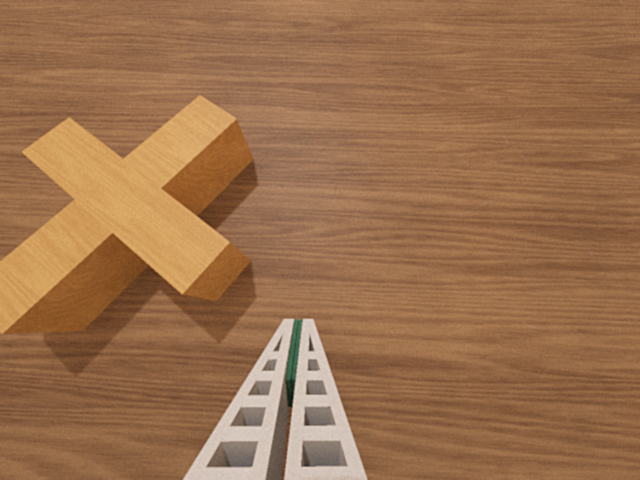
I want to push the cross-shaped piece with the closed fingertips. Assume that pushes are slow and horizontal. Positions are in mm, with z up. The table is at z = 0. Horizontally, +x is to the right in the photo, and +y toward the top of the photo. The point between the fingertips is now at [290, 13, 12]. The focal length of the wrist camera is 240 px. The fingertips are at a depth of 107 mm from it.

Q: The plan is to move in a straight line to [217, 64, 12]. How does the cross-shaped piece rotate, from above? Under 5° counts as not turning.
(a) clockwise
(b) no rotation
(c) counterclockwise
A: b

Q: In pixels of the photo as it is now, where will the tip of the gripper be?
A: [161, 224]

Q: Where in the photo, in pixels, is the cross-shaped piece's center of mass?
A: [143, 209]

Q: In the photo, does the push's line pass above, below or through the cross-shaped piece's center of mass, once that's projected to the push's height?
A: Through it
